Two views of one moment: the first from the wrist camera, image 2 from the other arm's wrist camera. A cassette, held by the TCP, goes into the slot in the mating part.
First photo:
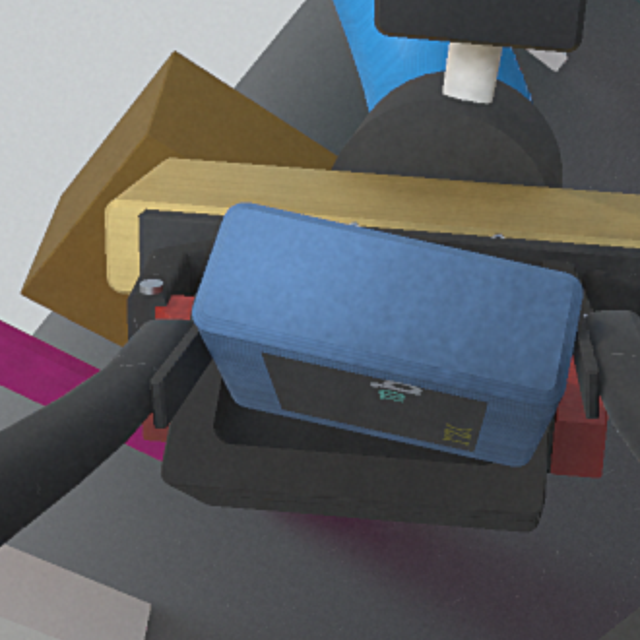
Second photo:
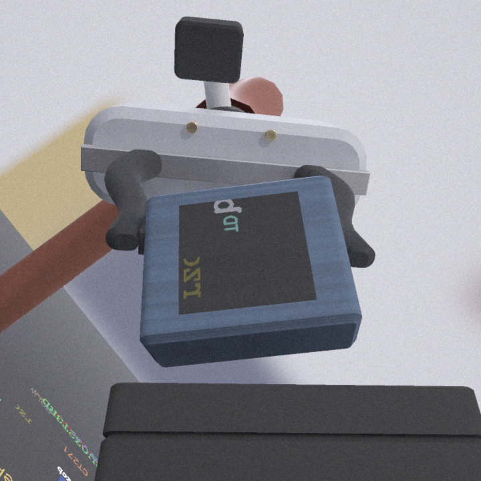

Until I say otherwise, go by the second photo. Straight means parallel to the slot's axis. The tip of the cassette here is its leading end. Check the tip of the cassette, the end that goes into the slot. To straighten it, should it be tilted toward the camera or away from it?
Toward the camera
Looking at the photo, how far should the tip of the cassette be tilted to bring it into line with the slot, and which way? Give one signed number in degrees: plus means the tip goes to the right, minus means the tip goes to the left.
-4.2°
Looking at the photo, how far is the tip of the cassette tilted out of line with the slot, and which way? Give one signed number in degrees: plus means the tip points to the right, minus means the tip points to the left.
4.2°
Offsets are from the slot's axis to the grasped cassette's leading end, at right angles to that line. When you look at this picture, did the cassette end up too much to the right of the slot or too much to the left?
left
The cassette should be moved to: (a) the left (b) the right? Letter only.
b
